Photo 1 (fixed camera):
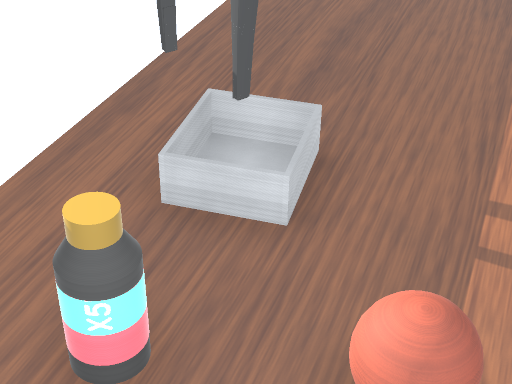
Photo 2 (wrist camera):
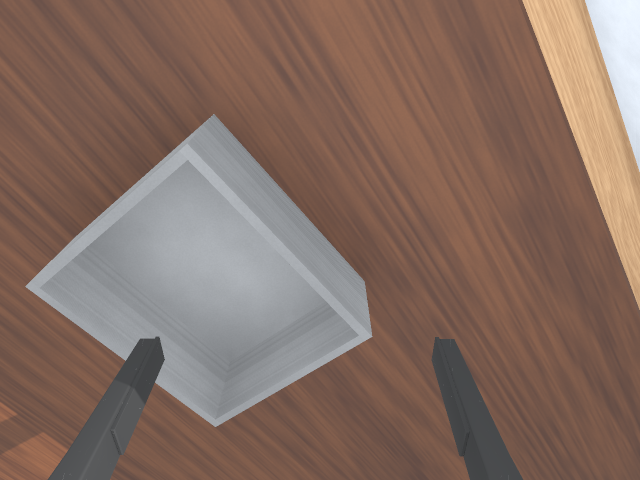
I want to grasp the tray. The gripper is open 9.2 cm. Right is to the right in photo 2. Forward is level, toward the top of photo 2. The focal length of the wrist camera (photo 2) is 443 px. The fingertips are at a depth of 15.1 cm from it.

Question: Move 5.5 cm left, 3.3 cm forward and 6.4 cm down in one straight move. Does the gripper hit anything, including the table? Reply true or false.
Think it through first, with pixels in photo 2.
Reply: Path of the gripper's tip: (297, 348) to (175, 184)
Height above the table: 7.3 cm to 0.9 cm
After 4.7 cm, a finger hits the tray at (87, 244).
Answer: true
